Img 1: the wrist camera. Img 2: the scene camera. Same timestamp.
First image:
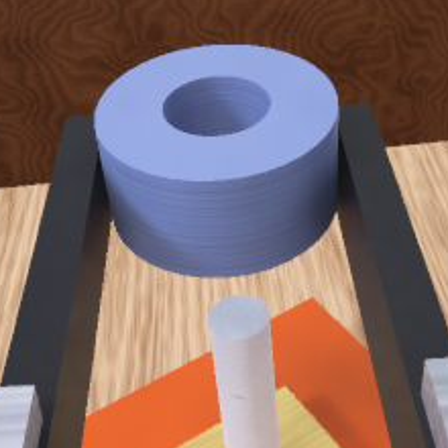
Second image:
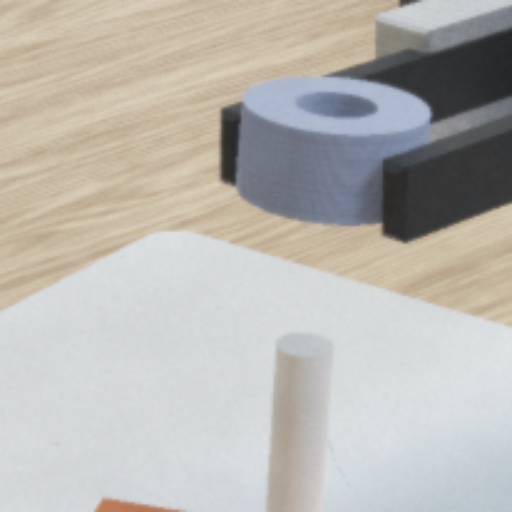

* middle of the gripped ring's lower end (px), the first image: (225, 198)
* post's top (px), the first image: (238, 316)
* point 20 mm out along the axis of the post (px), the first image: (230, 240)
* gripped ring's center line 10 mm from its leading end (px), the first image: (221, 153)
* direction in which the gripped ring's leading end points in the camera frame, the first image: [0.05, 0.82, 0.57]
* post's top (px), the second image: (304, 344)
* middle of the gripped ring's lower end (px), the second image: (328, 193)
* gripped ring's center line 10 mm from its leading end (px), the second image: (332, 149)
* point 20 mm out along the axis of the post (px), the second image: (310, 258)
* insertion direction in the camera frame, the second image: [-0.04, 0.94, 0.33]
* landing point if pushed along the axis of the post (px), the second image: (319, 338)
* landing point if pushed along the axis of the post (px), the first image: (240, 333)
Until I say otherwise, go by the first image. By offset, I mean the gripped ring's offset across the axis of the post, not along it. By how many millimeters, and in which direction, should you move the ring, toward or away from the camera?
4.8 mm away from the camera
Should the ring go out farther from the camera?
Yes
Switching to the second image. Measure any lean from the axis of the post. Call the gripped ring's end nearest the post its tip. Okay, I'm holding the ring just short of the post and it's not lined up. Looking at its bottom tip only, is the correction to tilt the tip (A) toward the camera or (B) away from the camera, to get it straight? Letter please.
B
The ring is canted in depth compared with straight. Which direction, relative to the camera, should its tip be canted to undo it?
Away from the camera
